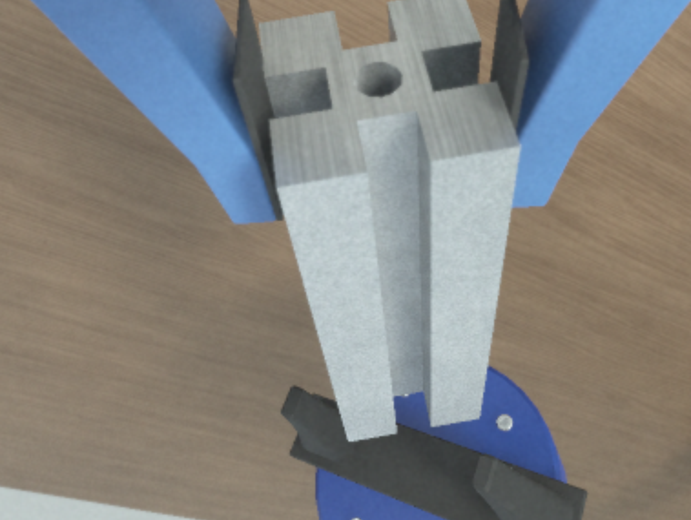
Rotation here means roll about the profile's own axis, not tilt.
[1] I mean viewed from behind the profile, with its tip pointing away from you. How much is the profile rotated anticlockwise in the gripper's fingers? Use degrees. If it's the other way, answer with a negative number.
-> 7
